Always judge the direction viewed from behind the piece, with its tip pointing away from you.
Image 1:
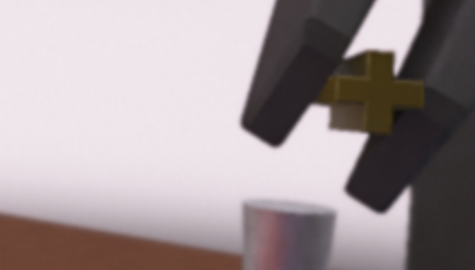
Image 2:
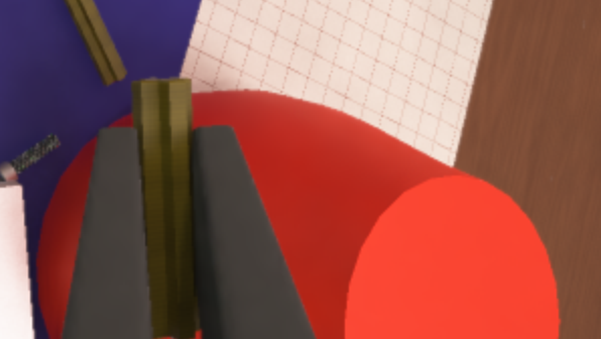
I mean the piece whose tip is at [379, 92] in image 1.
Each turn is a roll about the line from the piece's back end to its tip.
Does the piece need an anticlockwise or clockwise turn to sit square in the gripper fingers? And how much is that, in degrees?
anticlockwise, 28°
